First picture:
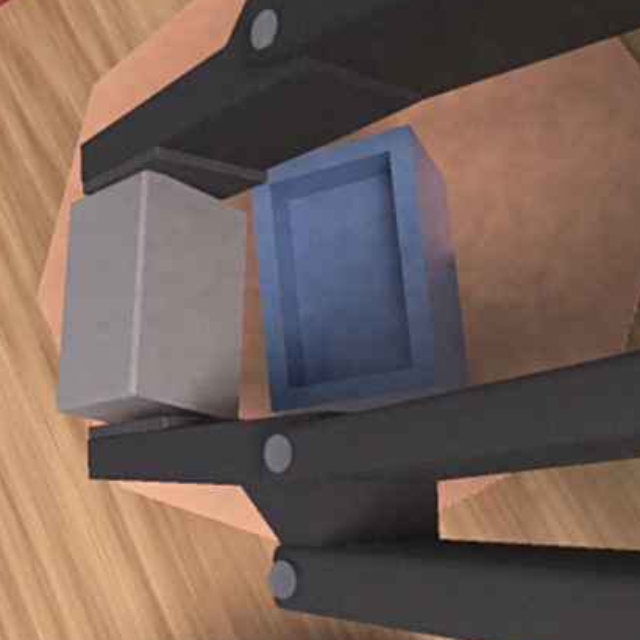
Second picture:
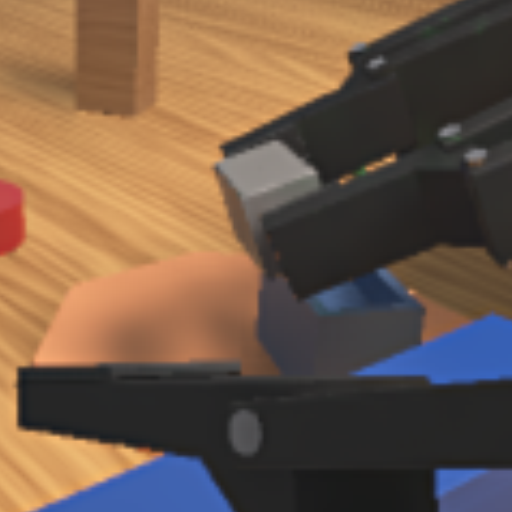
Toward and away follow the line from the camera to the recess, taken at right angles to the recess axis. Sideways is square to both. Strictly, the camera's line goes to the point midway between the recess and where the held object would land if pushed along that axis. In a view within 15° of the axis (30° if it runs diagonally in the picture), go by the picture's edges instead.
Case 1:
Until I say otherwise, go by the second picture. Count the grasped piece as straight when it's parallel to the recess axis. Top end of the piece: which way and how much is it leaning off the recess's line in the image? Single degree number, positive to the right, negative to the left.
-20°
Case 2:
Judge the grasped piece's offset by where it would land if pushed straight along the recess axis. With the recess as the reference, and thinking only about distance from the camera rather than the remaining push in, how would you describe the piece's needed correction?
Further from the camera
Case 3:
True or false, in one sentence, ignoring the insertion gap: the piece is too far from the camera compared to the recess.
False, it is not too far from the camera.
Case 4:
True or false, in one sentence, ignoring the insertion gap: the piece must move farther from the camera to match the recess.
True, it must move farther from the camera.
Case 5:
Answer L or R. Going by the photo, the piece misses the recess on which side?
L
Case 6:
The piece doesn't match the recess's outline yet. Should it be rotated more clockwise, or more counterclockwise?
It should be rotated more counterclockwise.
